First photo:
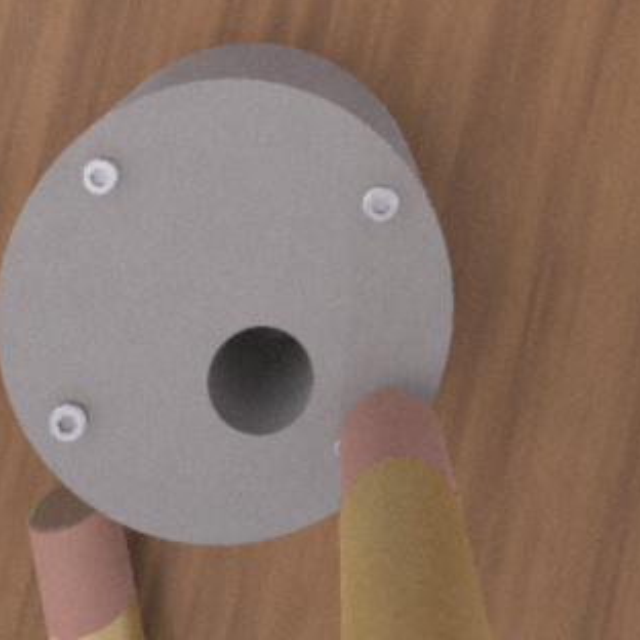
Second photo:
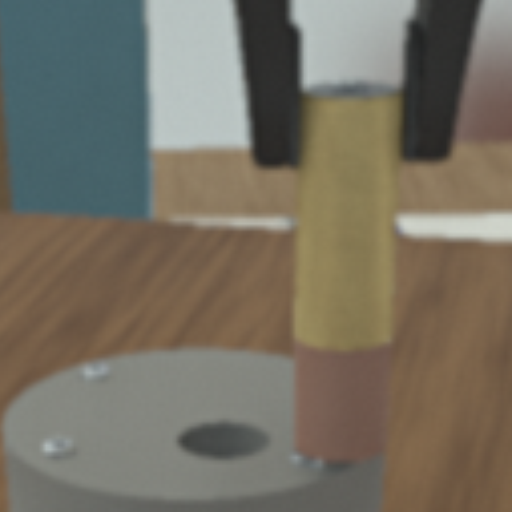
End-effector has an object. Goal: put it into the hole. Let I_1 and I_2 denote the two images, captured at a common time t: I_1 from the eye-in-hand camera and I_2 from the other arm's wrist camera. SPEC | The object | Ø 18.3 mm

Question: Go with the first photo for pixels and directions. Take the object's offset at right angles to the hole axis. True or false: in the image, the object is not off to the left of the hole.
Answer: True

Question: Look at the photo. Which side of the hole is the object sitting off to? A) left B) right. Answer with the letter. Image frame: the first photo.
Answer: B

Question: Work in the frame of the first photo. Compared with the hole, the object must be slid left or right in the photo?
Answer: Left

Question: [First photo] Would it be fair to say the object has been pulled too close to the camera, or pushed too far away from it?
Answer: pushed

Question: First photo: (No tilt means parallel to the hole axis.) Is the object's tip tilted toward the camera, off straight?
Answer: No.
